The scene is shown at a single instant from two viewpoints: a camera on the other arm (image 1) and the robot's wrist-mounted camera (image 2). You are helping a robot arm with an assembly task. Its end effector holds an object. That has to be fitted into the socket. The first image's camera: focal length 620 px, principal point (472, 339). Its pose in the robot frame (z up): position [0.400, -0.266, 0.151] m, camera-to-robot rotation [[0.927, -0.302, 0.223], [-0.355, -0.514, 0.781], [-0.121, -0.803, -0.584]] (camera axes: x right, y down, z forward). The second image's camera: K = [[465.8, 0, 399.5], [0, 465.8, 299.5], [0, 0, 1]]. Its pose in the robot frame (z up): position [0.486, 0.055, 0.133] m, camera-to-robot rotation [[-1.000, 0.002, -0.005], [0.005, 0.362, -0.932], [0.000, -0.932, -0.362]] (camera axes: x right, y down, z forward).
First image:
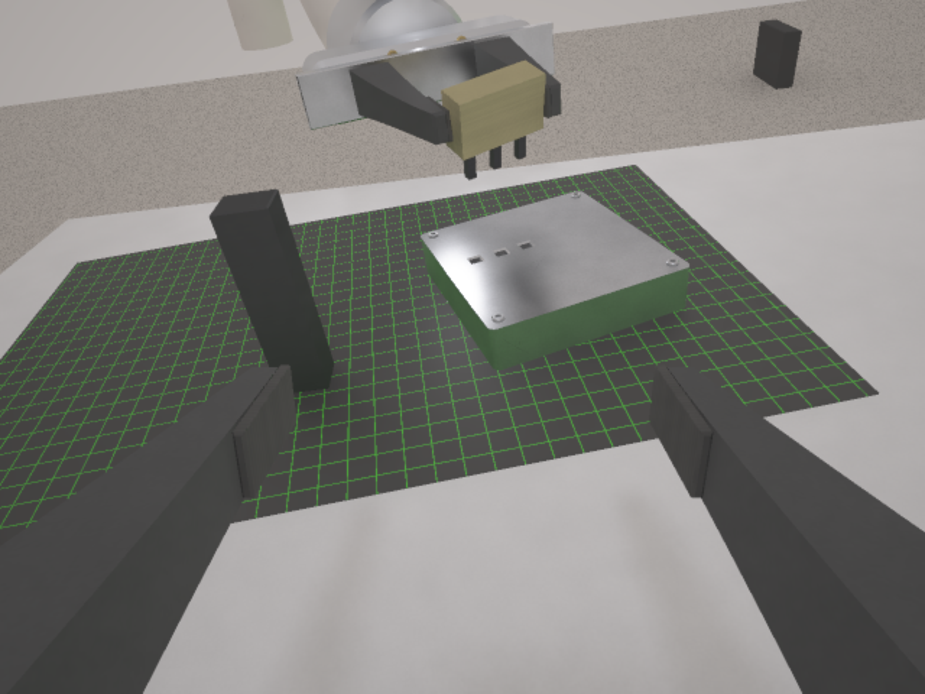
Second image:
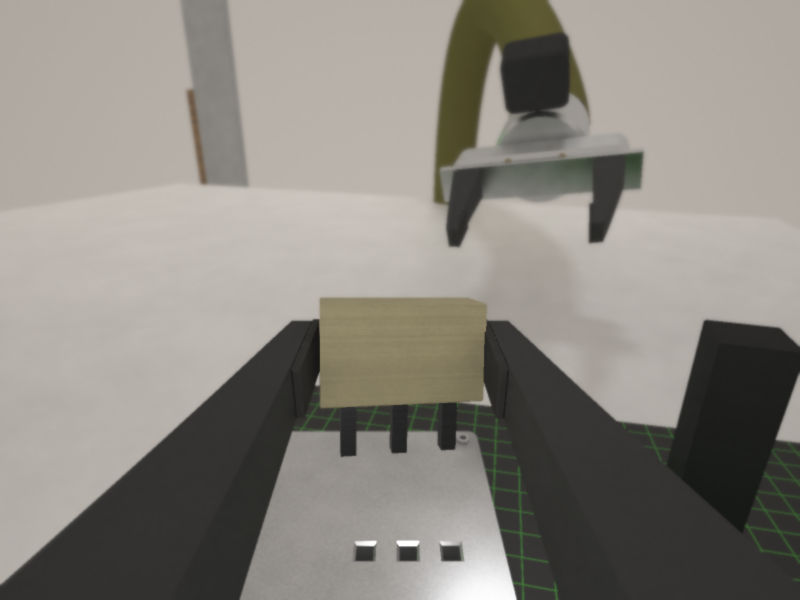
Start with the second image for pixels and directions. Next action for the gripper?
Tilt the object's top 15° nearer to the camera, pivoting on its bottom. Twist it 10° clockwise, as seen from its top. Move the object 3 mm to the right and 3 mm further from the camera. Then push it straight in.
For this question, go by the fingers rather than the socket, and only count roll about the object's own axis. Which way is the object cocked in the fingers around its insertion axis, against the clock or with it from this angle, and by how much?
Against the clock, 10°
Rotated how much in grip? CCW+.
+10°
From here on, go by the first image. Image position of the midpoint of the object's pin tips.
(495, 166)
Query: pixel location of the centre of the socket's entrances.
(501, 252)
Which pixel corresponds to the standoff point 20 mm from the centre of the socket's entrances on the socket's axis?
(496, 209)
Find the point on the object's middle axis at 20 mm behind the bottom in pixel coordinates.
(494, 121)
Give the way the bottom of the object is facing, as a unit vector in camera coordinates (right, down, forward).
[0.05, 0.64, 0.77]
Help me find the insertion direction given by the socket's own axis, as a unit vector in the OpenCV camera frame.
[0.12, 0.80, 0.58]
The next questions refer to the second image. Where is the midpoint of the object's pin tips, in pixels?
(398, 449)
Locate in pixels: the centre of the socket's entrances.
(408, 551)
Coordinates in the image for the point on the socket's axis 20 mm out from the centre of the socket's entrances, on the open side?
(408, 494)
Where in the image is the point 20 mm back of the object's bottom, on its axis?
(399, 368)
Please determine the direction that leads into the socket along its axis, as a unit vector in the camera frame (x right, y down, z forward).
[0.00, 0.93, 0.36]
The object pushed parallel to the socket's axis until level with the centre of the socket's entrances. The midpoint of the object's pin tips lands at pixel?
(398, 562)
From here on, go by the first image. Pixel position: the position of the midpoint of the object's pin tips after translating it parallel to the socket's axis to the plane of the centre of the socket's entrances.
(503, 247)
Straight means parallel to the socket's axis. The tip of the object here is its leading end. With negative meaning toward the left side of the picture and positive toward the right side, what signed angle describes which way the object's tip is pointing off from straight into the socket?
-4°
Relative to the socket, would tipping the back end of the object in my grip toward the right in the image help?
No
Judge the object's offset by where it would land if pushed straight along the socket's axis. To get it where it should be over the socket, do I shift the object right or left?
left
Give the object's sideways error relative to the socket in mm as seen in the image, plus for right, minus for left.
+1 mm
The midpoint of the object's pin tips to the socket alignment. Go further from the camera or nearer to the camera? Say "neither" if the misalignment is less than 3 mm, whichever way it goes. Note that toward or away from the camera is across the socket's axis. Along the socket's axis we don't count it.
nearer
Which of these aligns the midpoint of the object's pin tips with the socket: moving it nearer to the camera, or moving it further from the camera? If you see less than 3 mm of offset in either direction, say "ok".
nearer
